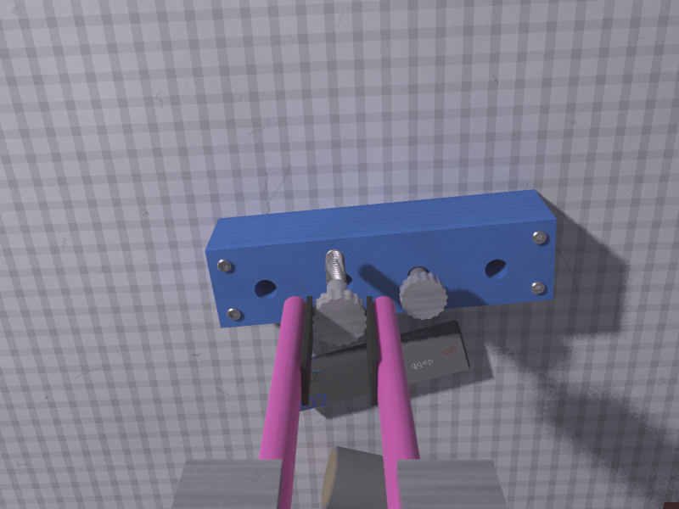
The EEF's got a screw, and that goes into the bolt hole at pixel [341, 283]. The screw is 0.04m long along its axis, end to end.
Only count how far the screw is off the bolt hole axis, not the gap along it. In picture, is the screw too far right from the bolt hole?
No
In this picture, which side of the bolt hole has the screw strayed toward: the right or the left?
It has strayed toward the left.
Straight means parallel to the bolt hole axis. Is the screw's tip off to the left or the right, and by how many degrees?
The left, 2°
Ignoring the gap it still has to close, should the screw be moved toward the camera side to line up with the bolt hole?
No
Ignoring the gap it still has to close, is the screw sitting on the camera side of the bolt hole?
Yes
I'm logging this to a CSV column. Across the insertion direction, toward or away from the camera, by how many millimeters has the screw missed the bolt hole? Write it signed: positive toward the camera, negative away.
13.2
